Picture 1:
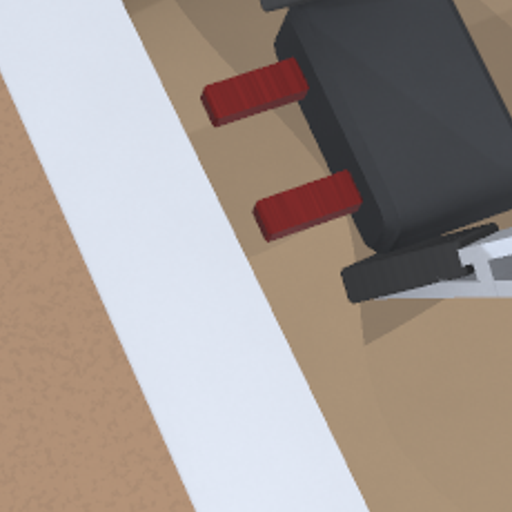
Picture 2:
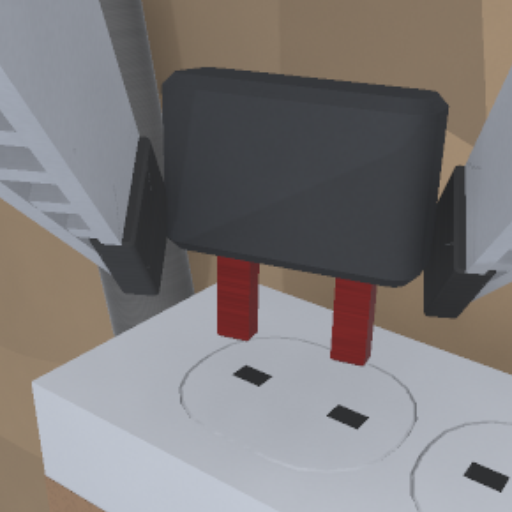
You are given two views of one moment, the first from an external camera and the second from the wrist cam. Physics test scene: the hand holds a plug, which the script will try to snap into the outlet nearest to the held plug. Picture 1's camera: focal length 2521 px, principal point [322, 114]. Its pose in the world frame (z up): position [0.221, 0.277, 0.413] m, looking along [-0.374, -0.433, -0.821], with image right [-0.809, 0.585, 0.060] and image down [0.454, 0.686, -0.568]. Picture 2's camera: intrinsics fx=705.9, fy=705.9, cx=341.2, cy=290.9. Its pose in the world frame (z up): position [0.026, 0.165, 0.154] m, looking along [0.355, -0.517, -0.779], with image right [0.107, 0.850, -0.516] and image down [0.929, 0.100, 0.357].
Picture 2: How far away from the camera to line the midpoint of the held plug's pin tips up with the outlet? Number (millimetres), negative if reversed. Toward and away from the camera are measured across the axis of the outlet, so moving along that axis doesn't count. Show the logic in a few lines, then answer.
Picture 2: tip at [292, 347], outlet at [298, 395]
Picture 1: tip at [233, 164], outlet at [169, 195]
Let g be the gap along the axis, d the offset away from picture 2's camera, and s the offset to the right in picture 2
s ≈ -1.5 mm
In picture 2 it looks 8.6 mm out along the axis: 0.81 g + 0.58 d = 8.6
In picture 1 it looks 11.7 mm out along the axis: 0.98 g - 0.21 d - 0.01 s = 11.7
Solving: g = 11.6 mm, d = -1.4 mm
So: 1.4
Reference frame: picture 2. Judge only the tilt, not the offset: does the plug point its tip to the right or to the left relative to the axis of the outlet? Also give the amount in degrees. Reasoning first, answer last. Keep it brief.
Tip at [292, 347]
30 mm back along its center line: [300, 185]
If it were straight, that would be at [300, 189]
The difference has a component of 0.9 px to the left
At about 6.12 px/mm, that's 0.9 / 6.12 = 0.1 mm
Its back end leans asin(0.1 / 30) = 0° that way
So: 0 deg
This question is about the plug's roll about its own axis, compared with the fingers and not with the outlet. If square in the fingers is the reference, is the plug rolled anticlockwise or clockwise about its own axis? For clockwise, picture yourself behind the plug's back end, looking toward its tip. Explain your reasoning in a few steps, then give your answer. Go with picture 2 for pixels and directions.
Across its tip, its midline runs from [222, 332] to [367, 363]
Square in the fingers, that would run from [214, 343] to [370, 350]
So it's rolled about 20° clockwise
So: clockwise
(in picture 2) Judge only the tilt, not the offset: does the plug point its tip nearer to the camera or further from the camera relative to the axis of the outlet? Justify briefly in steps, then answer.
If it were straight, the plug would be seen about 58° from end-on
It's seen about 63° from end-on
Its back end leans 63 - 58 = 5° further from the camera, so its tip points nearer to the camera
So: nearer
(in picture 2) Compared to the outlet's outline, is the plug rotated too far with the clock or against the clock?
against
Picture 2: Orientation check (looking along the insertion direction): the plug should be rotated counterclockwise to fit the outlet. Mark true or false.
False
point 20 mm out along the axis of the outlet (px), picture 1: [280, 158]
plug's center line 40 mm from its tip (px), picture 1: [442, 94]
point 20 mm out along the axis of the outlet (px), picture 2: [303, 303]
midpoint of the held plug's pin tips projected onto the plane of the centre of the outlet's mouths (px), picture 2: [289, 399]
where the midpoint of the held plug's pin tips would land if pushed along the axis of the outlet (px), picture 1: [168, 186]
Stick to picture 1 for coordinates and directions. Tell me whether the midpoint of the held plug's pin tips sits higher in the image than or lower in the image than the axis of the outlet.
higher
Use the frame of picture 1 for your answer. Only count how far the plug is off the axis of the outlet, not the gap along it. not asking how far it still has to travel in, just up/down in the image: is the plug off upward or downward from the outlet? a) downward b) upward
b
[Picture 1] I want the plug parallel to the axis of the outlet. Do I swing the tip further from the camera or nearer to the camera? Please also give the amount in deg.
further, 5 deg
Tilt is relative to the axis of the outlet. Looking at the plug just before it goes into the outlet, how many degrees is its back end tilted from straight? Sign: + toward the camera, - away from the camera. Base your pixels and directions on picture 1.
-5°
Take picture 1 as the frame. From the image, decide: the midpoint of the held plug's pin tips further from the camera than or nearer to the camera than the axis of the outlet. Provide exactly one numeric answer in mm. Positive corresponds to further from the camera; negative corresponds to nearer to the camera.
-1.5
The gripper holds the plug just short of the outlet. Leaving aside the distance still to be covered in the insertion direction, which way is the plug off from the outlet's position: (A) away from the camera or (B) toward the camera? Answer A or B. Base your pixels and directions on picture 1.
B
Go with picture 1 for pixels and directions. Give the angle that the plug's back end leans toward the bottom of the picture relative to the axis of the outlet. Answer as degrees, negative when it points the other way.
0
